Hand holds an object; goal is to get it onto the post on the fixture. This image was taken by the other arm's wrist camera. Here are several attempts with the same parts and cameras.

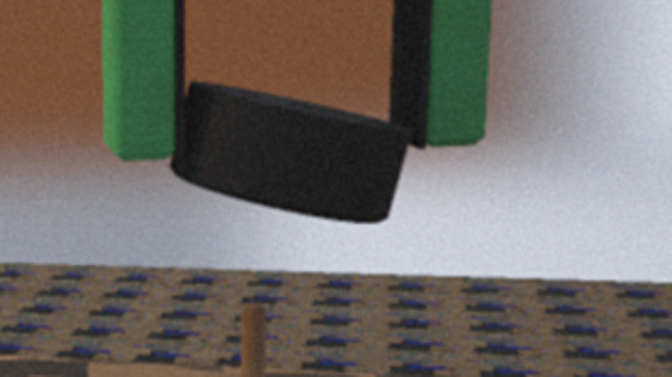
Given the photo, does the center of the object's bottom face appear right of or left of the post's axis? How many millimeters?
3.1 mm right
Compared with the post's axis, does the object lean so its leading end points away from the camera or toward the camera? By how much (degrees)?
3° toward
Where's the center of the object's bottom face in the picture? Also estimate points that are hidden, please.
(276, 195)
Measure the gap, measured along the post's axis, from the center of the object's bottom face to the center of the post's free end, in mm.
17.1

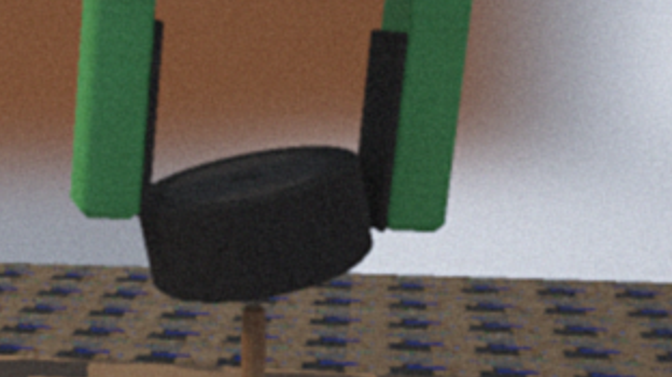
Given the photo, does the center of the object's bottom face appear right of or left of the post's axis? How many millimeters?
1.1 mm right
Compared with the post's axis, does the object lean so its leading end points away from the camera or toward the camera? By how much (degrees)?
4° away
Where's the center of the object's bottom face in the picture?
(261, 265)
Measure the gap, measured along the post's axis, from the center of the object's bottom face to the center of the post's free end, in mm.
7.0

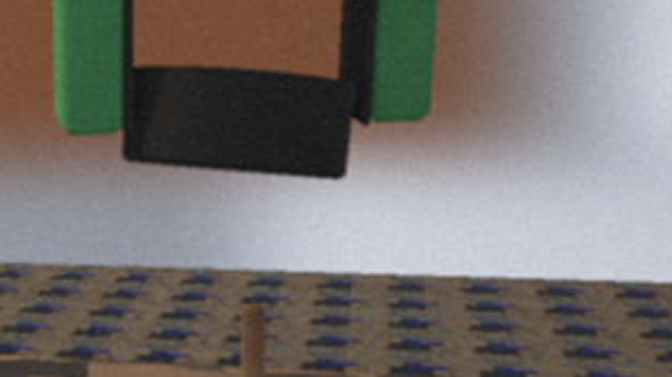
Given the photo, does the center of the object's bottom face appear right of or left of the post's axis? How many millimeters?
3.4 mm left
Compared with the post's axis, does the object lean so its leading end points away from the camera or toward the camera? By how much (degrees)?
10° toward
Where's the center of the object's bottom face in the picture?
(231, 170)
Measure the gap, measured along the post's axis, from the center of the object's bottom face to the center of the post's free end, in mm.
21.2

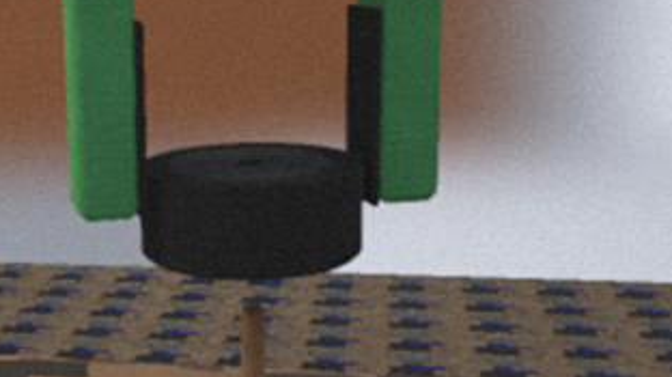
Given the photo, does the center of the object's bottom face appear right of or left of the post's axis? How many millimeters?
0.6 mm left
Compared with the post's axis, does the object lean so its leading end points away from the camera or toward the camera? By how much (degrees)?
3° away
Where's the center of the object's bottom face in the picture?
(250, 251)
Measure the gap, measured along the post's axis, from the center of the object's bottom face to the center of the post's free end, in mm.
8.4

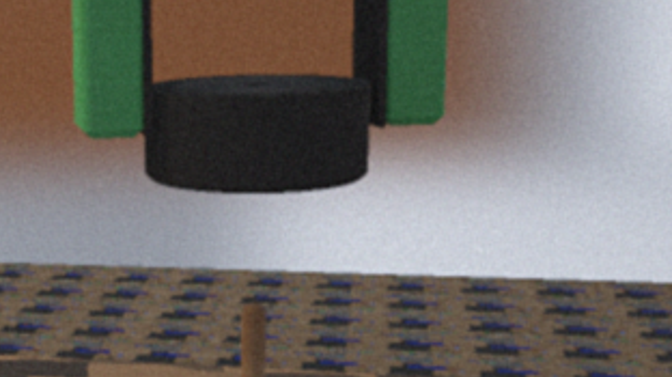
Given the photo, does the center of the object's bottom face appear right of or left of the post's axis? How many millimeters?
0.0 mm
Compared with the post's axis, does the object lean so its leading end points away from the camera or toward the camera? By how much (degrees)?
0°
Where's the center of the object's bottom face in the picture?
(254, 175)
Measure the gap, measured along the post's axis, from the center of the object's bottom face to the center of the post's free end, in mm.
19.8

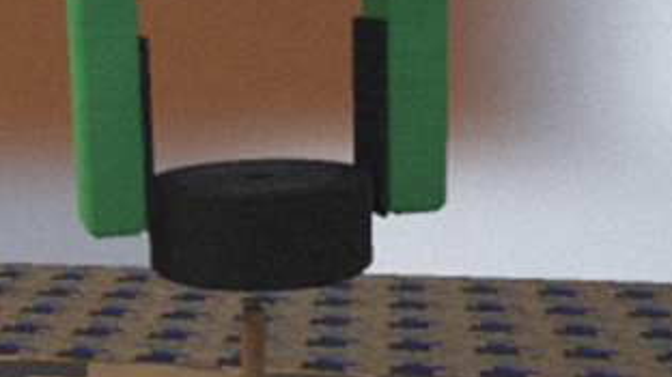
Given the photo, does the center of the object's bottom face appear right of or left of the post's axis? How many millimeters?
0.8 mm right
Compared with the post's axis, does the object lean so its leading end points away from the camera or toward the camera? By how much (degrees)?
0°
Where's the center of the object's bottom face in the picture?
(259, 266)
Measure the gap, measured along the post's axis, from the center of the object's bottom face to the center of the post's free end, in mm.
6.5

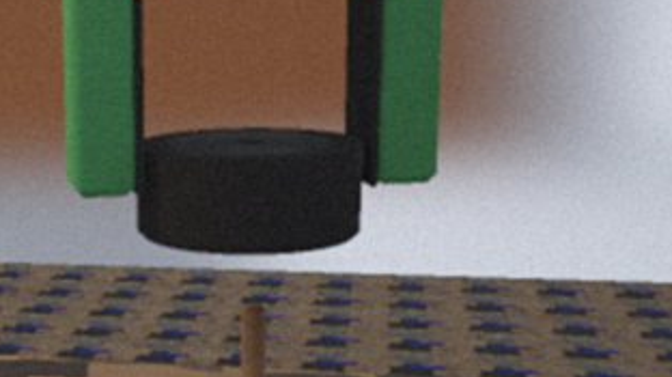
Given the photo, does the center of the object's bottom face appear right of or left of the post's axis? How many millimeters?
1.1 mm left
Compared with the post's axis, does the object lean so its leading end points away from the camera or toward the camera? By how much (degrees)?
0°
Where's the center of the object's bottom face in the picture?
(247, 232)
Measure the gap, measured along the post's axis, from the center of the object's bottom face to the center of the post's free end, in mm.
11.6

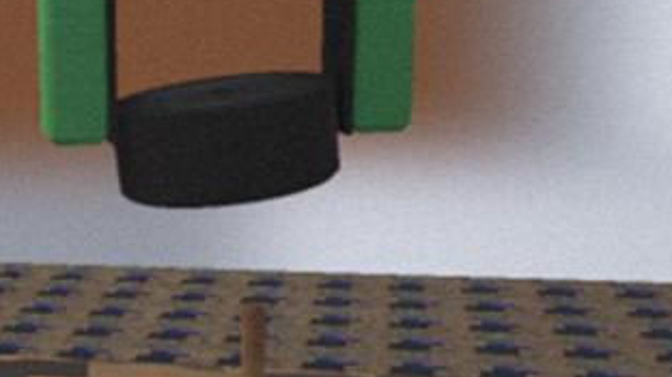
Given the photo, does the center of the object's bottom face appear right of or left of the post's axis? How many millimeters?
3.8 mm left
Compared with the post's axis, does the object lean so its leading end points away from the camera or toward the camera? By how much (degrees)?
3° away
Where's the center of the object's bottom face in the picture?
(228, 182)
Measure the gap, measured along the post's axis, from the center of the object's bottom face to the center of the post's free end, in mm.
19.0
